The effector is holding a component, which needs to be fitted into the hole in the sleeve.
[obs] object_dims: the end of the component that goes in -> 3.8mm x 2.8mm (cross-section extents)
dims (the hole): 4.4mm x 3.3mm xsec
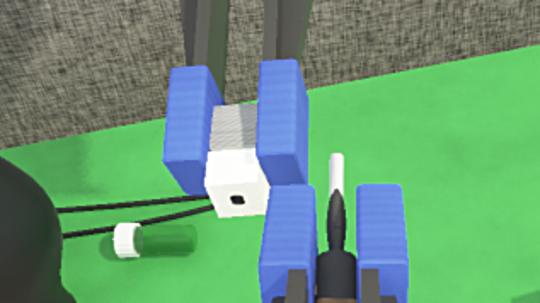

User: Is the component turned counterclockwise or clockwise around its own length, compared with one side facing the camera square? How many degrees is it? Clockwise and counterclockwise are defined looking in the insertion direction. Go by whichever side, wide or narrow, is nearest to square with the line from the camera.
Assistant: Unclear from this view: probably between 32° clockwise and 11° counterclockwise. I'd look again from closer, or from another side.

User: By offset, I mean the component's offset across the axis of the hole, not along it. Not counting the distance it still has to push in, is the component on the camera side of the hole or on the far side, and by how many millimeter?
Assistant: On the camera side, 18.9 mm.

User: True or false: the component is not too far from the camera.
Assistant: True

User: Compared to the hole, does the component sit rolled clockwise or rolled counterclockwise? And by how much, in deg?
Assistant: Unclear from this view: somewhere between 21° clockwise and 22° counterclockwise. I'd look again from closer, or from another side.

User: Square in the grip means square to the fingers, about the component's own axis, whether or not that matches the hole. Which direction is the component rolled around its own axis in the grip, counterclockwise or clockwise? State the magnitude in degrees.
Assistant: Unclear from this view: somewhere between 25° clockwise and 18° counterclockwise. A closer look or another angle would help.

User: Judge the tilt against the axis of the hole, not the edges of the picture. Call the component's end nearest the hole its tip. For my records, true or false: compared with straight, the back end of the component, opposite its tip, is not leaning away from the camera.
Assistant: False

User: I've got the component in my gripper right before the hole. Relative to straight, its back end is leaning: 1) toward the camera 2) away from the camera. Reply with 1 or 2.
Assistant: 2
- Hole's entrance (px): (237, 200)
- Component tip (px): (336, 157)
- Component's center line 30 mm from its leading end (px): (336, 280)
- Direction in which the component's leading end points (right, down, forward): [-0.01, -0.87, 0.50]

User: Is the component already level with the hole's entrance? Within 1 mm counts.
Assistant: Yes
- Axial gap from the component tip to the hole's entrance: 0.6 mm
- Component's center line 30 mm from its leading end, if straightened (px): (336, 275)
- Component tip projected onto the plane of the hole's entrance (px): (336, 155)
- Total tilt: 5°
